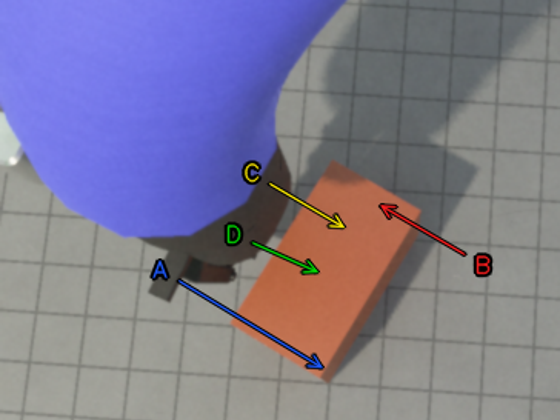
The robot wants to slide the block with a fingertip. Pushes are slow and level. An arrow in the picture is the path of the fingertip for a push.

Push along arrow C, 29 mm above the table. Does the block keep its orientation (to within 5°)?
No.
